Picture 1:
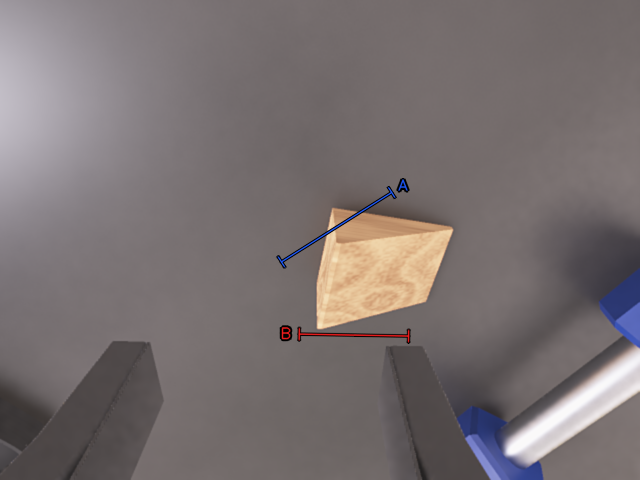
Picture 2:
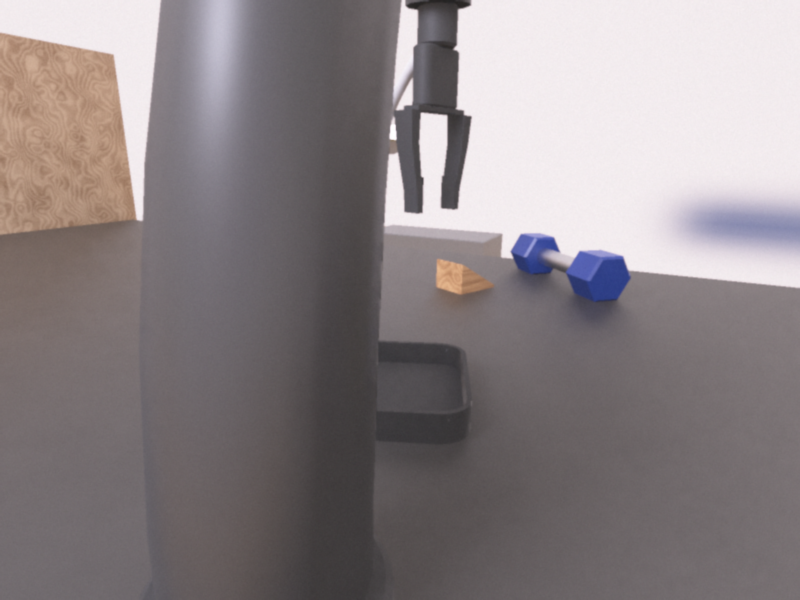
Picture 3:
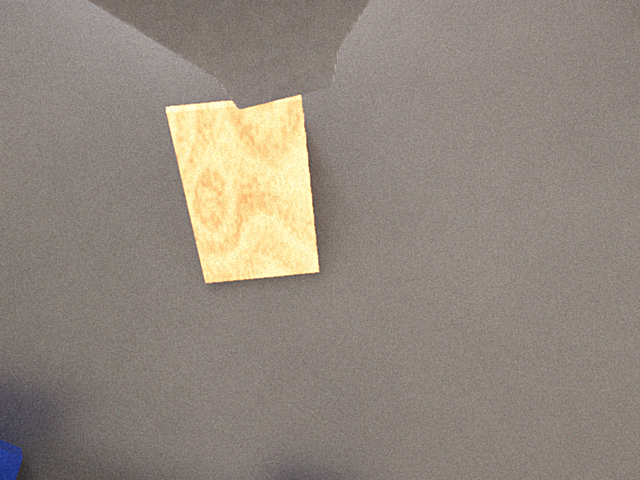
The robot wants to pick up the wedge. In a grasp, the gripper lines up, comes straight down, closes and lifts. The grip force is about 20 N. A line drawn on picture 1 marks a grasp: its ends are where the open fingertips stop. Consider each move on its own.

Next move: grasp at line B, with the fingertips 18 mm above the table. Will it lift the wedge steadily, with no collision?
No.

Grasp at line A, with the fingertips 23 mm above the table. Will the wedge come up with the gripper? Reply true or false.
false

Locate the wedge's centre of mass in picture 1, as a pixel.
[368, 266]
